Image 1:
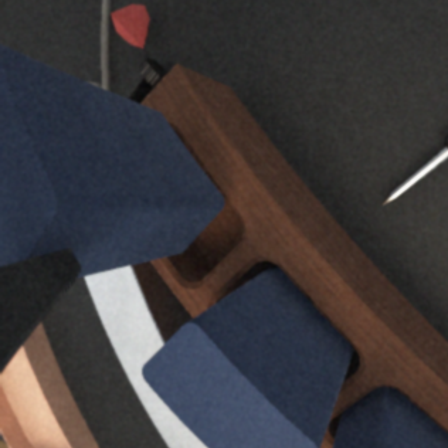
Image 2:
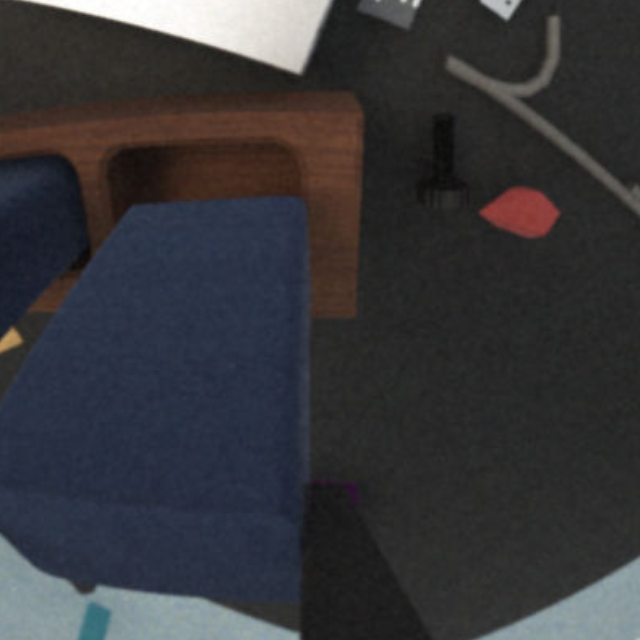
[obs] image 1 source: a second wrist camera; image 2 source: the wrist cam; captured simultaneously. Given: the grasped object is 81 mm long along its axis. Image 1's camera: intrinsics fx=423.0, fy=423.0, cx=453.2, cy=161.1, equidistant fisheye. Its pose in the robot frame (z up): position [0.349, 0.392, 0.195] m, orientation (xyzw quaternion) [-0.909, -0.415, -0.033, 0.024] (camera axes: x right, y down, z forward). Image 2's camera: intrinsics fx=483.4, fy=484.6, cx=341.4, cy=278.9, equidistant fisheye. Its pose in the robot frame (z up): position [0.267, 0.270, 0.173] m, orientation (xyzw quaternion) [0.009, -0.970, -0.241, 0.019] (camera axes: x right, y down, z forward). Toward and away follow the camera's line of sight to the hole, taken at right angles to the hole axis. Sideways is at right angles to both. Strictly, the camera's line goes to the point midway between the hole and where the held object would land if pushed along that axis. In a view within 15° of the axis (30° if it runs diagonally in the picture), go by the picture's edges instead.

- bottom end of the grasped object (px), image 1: (164, 181)
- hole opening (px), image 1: (174, 206)
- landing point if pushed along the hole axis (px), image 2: (225, 238)
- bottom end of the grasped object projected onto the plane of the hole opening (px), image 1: (177, 180)
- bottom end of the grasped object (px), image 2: (219, 251)

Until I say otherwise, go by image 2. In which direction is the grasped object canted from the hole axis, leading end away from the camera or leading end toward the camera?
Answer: toward

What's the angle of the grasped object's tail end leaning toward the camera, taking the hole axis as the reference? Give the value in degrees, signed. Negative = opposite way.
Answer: -4
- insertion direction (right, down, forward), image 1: [-0.08, 0.02, 1.00]
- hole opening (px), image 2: (200, 213)

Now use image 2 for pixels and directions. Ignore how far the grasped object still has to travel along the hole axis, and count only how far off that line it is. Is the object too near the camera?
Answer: No

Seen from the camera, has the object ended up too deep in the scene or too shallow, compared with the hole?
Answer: Too deep
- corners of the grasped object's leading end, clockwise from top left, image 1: (157, 106), (228, 203), (177, 258), (110, 161)

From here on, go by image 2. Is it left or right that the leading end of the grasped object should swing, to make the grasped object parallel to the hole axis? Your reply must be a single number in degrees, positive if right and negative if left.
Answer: 3
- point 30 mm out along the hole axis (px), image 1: (127, 213)

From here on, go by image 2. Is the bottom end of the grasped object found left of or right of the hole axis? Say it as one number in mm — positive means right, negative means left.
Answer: 9.2

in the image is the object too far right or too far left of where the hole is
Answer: too far right
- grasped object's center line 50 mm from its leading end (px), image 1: (73, 172)
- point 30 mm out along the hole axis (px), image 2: (168, 262)

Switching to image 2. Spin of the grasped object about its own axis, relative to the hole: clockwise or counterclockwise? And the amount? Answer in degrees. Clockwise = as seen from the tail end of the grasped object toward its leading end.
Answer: counterclockwise, 2 degrees

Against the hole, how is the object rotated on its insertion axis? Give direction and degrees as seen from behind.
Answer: Anticlockwise 2°
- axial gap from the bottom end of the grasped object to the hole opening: 8.8 mm

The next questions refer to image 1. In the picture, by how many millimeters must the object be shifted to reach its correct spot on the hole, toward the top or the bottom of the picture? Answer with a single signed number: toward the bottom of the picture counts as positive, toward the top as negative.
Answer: +9.3 mm

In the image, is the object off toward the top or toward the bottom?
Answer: Top
